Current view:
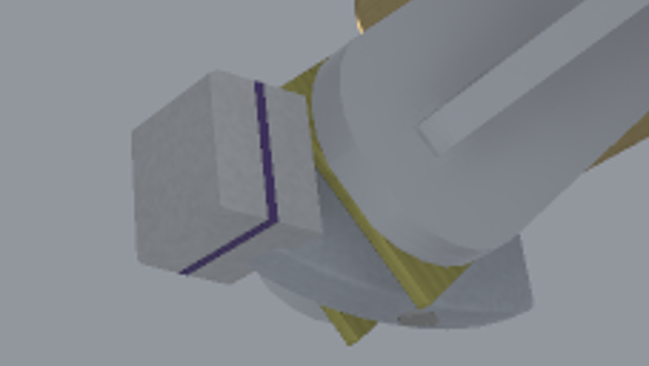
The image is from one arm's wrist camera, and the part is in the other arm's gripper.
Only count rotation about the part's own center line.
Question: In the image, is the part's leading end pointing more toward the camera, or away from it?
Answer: toward
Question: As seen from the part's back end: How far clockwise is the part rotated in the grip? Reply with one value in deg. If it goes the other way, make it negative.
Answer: -4
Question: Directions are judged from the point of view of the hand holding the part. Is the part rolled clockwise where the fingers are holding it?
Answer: no
